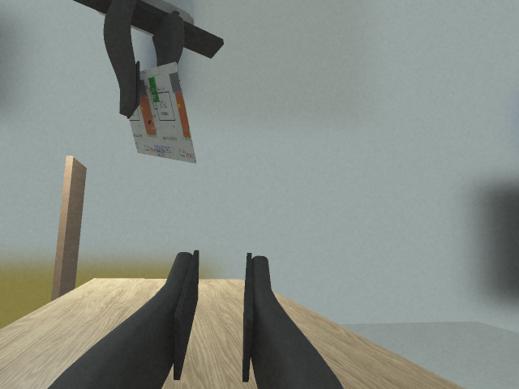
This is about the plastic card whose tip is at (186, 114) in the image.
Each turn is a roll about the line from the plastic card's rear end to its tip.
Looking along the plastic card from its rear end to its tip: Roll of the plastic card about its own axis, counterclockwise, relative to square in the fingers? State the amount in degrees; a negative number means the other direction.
-25.3

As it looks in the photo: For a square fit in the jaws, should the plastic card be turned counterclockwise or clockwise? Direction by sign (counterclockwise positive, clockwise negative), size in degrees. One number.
-25.3

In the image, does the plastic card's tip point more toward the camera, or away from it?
Toward

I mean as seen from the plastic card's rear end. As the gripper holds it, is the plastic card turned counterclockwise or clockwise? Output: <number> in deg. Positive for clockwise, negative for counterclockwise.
25.3
